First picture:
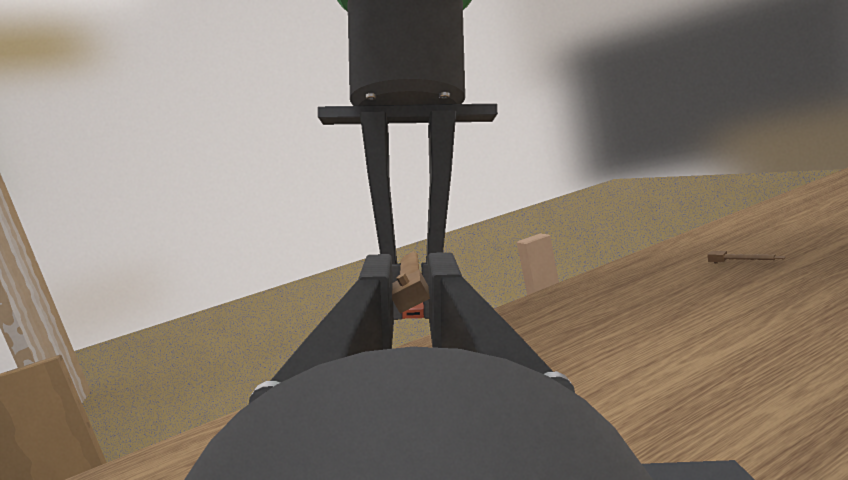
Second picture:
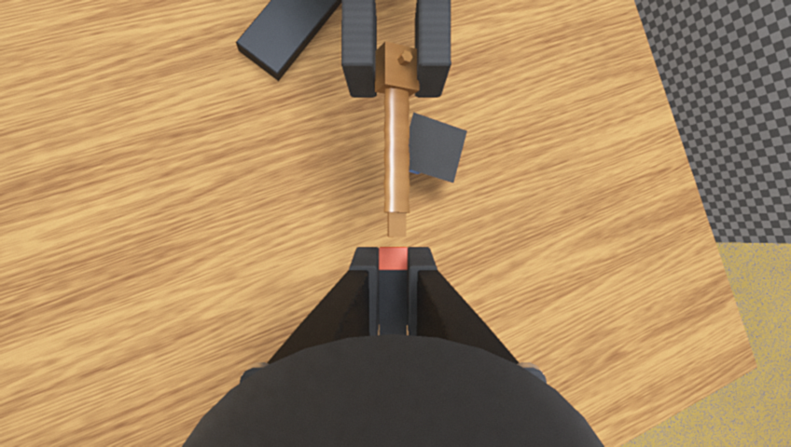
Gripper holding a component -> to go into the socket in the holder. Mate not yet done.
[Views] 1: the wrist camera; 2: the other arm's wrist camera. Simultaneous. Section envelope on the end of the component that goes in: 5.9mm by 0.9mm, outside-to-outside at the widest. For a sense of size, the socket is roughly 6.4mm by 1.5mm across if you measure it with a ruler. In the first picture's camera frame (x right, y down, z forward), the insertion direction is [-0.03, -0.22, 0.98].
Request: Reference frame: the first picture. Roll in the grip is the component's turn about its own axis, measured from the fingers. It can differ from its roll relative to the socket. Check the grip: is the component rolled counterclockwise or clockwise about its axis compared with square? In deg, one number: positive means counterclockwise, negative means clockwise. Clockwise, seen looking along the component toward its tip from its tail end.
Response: 27
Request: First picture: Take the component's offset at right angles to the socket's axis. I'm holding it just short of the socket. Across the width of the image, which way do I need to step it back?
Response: To the right.
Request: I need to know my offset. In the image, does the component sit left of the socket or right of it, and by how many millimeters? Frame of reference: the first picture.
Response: Left of it, 1.0 mm
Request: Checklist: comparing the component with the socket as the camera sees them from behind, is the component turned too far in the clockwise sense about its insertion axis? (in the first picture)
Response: No
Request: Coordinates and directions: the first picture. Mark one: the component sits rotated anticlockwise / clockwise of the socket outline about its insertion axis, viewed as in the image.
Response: anticlockwise
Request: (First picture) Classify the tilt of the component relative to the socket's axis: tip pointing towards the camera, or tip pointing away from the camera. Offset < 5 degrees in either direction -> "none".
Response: none
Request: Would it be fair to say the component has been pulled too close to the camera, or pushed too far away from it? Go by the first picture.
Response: pulled
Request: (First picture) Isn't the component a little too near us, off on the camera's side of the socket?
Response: Yes
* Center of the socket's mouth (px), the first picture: [413, 313]
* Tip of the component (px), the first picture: [409, 254]
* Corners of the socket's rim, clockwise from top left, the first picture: [406, 312], [419, 312], [419, 315], [406, 315]
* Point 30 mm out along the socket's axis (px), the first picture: [414, 341]
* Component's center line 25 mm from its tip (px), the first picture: [409, 270]
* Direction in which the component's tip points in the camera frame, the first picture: [-0.03, -0.22, 0.98]
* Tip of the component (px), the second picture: [396, 236]
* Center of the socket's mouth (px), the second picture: [393, 246]
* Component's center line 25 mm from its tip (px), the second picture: [396, 153]
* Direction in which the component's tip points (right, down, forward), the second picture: [0.00, 1.00, -0.06]
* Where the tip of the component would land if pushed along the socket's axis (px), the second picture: [396, 246]
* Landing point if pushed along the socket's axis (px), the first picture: [409, 253]
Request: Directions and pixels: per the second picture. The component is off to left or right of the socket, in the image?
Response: Right
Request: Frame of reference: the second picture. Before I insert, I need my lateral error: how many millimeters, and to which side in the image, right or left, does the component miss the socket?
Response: 1.3 mm, right
